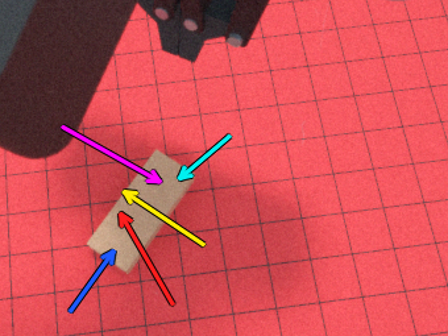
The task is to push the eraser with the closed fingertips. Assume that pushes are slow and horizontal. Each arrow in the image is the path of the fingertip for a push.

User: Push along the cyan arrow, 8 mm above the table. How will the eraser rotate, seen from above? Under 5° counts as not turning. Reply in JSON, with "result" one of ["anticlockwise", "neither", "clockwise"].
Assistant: {"result": "neither"}
